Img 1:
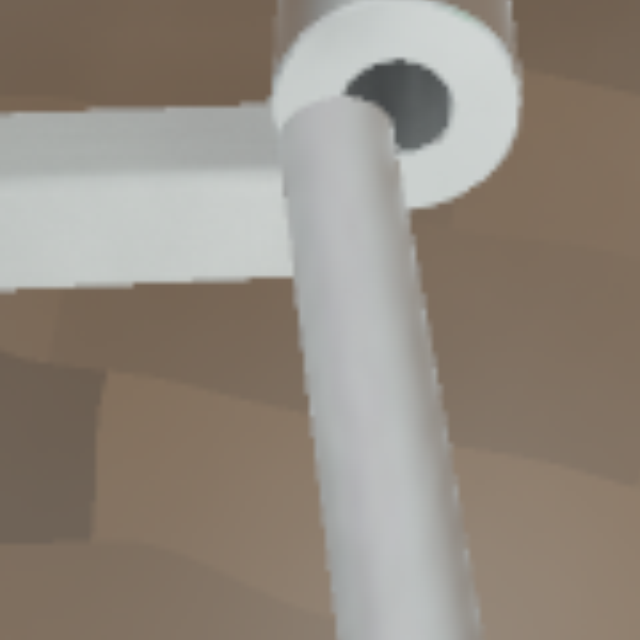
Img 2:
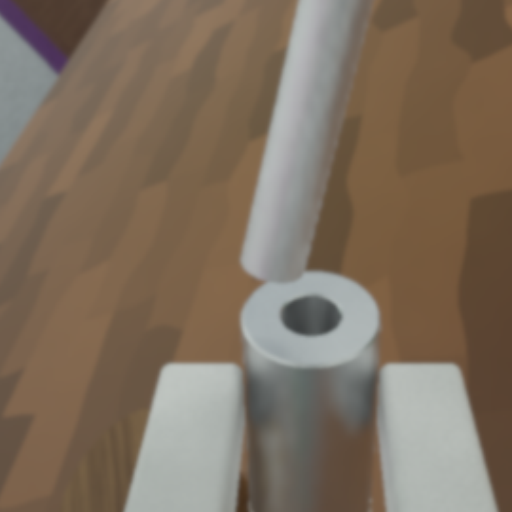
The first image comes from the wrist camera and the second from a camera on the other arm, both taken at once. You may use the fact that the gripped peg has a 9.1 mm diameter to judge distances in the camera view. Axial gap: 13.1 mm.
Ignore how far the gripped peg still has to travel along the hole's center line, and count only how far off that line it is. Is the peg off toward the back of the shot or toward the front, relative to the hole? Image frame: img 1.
Toward the front

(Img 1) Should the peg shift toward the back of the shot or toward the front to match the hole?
Toward the back

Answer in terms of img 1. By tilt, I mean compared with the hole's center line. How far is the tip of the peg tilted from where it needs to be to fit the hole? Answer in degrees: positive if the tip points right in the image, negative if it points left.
-6.3°

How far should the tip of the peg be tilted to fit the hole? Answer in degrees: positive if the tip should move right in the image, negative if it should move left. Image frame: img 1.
+6.3°

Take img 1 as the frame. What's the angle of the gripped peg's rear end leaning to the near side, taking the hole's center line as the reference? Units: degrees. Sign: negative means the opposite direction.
-12.7

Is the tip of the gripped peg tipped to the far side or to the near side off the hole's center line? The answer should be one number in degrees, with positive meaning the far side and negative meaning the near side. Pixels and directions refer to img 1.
-12.7
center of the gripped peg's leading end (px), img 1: [335, 138]
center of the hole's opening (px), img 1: [397, 109]
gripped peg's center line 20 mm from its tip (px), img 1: [365, 335]
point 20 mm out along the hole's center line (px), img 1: [402, 245]
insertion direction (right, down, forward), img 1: [-0.08, -0.52, 0.85]
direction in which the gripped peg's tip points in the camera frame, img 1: [-0.18, -0.69, 0.70]
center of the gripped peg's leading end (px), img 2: [272, 264]
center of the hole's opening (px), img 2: [311, 313]
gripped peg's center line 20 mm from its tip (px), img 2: [303, 135]
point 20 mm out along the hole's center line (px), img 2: [311, 203]
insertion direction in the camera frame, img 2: [0.00, 0.91, 0.41]
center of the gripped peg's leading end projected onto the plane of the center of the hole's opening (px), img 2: [274, 336]
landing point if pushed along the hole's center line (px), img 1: [337, 54]

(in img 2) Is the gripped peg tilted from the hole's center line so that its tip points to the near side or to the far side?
near side
